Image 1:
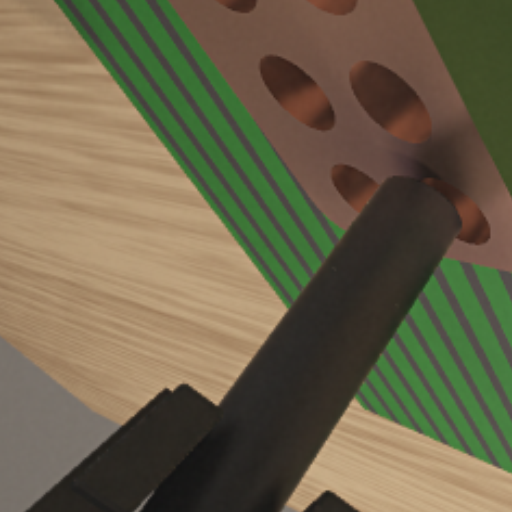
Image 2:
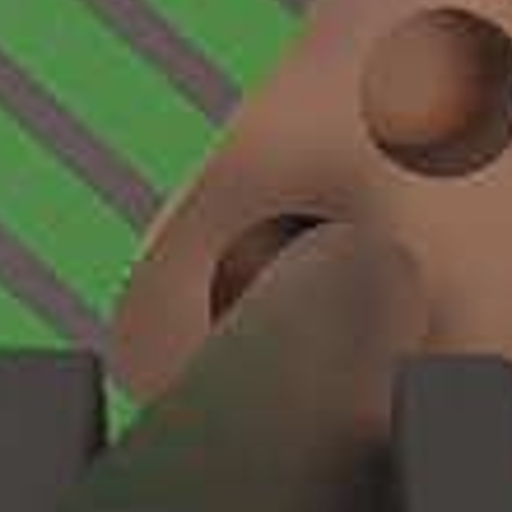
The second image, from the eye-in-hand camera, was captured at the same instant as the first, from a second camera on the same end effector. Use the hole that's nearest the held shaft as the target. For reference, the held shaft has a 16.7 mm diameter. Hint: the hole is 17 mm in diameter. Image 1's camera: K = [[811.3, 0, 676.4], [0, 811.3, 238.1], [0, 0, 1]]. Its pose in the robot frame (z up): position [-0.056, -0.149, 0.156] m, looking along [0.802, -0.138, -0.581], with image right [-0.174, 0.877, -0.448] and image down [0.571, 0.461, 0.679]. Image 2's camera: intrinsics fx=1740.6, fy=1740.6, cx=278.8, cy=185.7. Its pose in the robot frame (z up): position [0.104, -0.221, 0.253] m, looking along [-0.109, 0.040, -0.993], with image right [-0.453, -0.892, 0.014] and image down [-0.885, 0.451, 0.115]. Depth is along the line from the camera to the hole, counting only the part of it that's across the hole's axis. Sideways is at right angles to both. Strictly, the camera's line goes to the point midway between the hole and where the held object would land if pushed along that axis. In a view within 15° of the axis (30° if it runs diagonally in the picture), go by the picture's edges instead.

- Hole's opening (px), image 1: (453, 212)
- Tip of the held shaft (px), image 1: (424, 203)
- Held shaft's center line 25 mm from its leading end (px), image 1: (349, 312)
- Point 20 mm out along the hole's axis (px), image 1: (384, 286)
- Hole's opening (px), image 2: (293, 298)
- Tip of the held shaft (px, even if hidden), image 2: (345, 305)
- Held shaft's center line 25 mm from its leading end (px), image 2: (318, 357)
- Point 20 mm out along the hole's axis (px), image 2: (298, 338)
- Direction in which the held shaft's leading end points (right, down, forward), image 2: [0.13, -0.11, 0.99]
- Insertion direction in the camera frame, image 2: [-0.01, -0.11, 0.99]
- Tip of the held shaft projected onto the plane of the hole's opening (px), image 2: (344, 300)
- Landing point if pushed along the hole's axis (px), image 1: (433, 194)

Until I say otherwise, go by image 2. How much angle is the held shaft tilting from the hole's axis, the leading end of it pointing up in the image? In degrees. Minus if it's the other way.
0

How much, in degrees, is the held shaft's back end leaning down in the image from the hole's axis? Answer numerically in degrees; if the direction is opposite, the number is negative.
0

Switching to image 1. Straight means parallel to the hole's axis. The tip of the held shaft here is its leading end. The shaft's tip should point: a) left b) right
b
